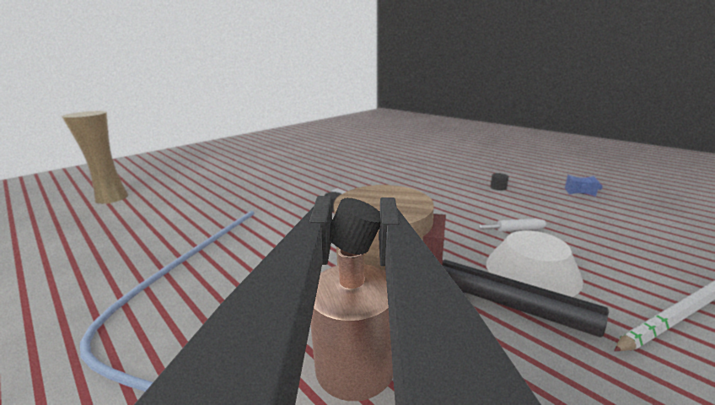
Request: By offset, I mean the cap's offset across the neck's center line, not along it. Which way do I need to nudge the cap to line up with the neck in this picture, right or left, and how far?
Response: Right, 1.1 mm

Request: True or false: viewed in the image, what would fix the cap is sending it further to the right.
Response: True

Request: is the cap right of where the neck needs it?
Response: no

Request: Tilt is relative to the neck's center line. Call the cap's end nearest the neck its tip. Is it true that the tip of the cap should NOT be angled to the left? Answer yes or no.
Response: yes

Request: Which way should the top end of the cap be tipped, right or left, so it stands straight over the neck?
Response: It should be tipped left.

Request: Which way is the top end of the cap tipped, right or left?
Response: It's tipped right.

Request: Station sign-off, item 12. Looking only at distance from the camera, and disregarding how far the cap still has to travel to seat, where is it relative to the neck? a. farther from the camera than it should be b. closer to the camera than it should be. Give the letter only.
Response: b
